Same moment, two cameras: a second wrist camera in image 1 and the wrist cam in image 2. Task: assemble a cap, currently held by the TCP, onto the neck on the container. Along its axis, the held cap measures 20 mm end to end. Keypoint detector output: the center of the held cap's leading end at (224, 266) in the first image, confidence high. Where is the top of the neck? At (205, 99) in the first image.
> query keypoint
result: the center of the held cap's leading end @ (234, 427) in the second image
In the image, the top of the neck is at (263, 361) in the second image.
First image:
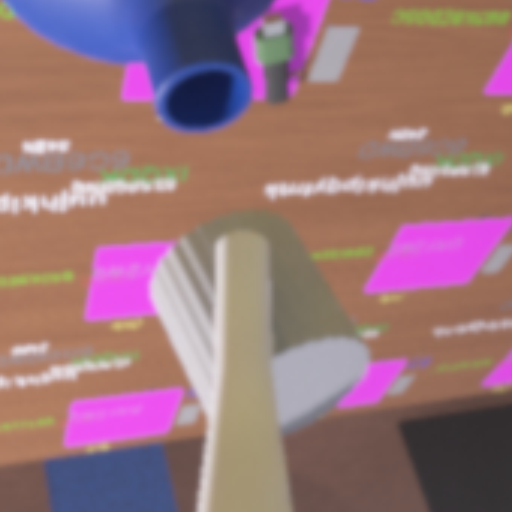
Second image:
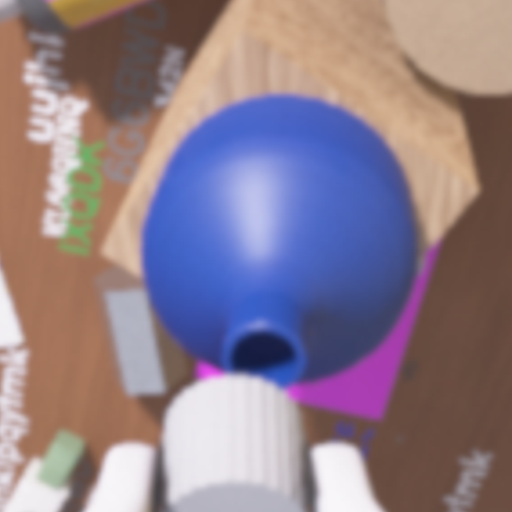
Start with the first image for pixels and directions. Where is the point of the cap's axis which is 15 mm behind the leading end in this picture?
(274, 358)
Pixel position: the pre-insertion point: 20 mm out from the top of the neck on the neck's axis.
(241, 215)
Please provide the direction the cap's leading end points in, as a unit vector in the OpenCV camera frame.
[-0.42, -0.74, 0.52]
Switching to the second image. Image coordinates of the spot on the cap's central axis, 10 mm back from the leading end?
(234, 477)
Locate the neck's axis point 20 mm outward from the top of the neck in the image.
(254, 427)
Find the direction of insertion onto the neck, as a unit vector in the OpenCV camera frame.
[0.09, -0.54, 0.84]
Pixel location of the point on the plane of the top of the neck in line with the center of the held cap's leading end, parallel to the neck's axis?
(248, 341)
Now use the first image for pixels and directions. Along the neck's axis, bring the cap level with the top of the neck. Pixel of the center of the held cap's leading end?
(181, 116)
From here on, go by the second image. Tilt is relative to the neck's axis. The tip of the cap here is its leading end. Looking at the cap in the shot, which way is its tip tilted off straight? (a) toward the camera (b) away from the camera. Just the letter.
a
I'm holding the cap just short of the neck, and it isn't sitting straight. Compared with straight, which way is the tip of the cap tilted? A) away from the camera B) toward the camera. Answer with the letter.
B
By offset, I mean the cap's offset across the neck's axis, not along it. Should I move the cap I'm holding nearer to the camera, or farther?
I should move it farther.
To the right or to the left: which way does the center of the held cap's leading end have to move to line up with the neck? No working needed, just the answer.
right
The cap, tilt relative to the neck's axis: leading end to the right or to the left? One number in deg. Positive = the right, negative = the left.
-6
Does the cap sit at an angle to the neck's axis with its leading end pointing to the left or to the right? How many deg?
6° left
